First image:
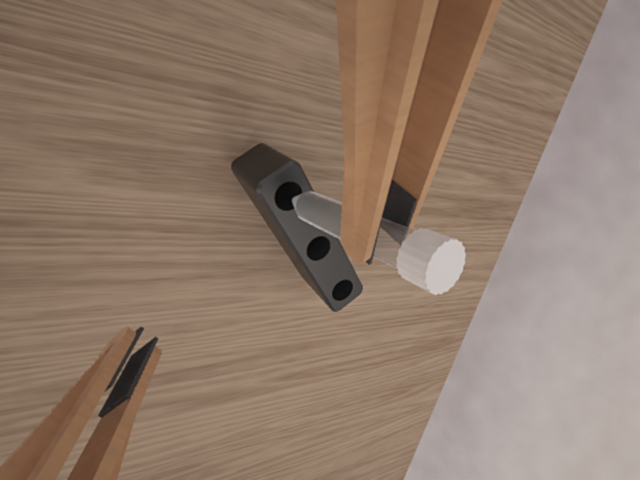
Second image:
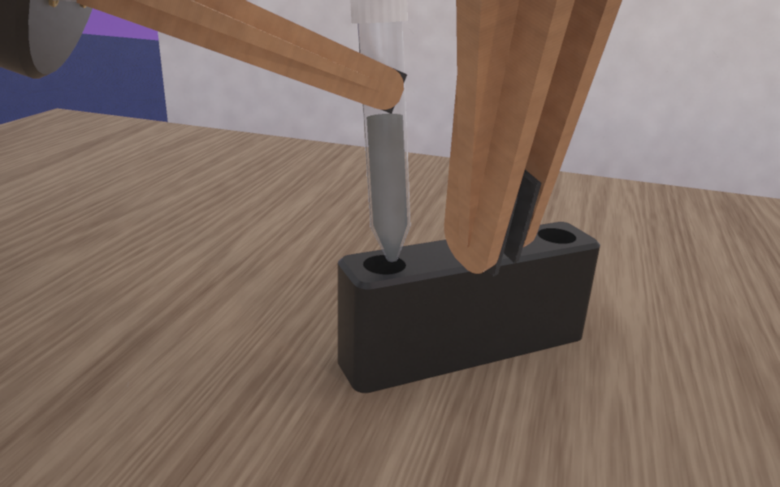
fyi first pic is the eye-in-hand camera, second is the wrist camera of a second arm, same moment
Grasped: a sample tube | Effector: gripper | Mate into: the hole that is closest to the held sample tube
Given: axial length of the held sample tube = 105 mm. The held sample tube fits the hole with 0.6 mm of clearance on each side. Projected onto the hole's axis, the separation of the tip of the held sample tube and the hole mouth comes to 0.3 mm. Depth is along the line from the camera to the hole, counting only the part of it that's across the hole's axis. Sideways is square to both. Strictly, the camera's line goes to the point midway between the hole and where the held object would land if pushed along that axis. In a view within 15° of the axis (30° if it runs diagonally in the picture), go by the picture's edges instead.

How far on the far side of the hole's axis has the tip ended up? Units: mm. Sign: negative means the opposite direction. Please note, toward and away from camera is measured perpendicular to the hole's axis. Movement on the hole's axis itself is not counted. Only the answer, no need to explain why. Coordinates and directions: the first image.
4.8

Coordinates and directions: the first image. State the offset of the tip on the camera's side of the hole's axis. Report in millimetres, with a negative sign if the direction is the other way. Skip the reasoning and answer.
-4.8

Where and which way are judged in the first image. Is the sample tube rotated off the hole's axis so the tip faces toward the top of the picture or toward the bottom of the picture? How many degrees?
Down, 7°

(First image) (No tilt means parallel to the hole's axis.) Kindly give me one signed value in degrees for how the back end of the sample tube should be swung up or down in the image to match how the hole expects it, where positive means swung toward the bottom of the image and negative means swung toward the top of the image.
+7°
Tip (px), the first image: (295, 200)
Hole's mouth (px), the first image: (288, 196)
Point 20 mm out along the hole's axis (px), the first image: (304, 208)
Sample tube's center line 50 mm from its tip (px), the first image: (348, 224)
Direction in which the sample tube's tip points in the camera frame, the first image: [-0.54, -0.30, 0.78]
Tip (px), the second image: (392, 259)
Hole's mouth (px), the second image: (384, 264)
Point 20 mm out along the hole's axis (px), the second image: (386, 218)
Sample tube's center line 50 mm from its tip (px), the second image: (385, 137)
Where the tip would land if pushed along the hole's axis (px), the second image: (392, 260)
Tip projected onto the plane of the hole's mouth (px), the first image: (295, 200)
